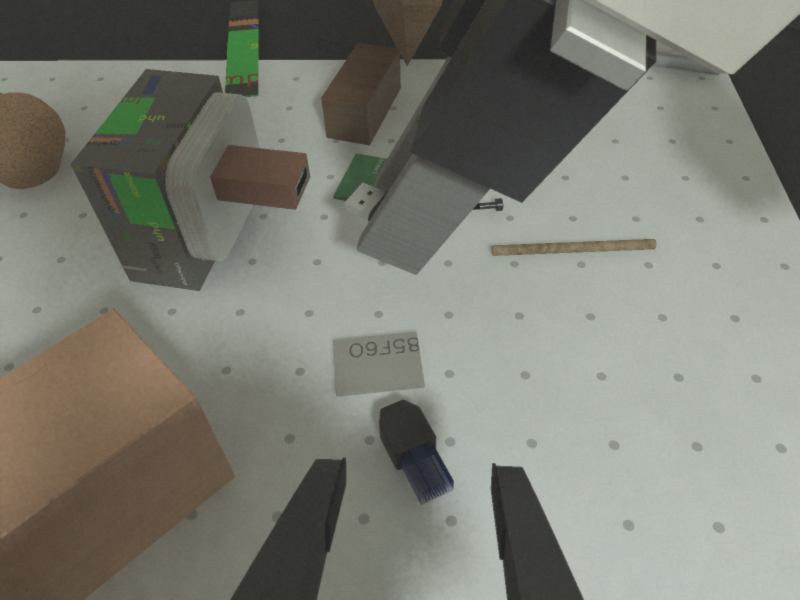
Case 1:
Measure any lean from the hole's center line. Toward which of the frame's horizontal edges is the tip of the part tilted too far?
Toward the top edge
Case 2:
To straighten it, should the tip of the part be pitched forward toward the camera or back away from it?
The tip should be pitched forward toward the camera.
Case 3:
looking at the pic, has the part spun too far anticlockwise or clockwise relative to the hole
anticlockwise
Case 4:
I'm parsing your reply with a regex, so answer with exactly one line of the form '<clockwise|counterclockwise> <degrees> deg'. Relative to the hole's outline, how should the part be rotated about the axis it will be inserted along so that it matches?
clockwise 7 deg
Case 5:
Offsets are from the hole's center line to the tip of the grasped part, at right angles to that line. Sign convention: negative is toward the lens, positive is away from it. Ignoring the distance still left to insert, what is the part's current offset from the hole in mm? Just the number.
4.6
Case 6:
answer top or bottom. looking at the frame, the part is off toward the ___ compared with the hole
bottom
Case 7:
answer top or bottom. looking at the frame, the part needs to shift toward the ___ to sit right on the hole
top
